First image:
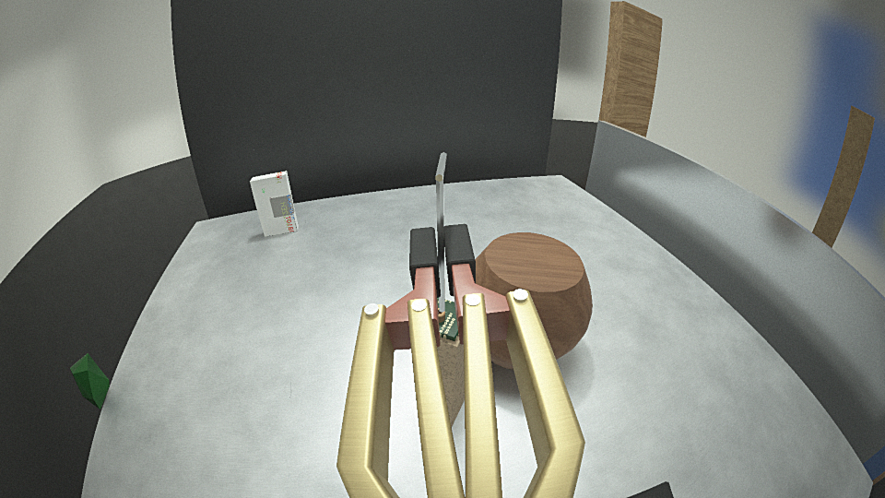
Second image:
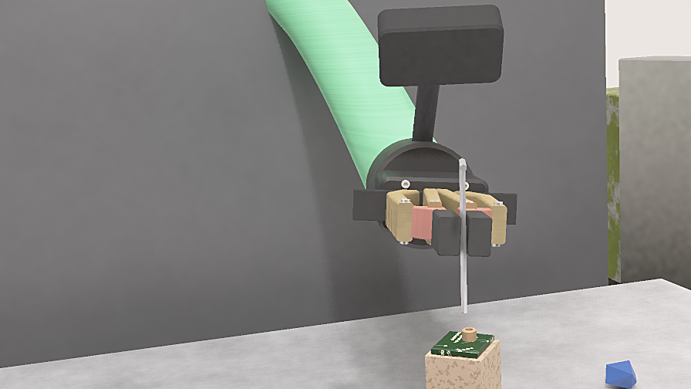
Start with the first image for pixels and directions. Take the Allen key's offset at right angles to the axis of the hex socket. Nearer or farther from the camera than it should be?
nearer
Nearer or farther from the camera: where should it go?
farther
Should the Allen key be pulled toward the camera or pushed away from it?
pushed
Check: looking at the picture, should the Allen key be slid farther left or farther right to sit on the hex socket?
Farther left
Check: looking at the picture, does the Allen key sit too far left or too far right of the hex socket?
Too far right
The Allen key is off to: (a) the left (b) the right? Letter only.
b
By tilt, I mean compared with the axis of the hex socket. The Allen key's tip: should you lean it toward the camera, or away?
toward
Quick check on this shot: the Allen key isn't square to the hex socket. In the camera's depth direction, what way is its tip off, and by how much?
Away from the camera, 2°
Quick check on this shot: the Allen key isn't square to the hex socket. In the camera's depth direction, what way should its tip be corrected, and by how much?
Toward the camera, 2°
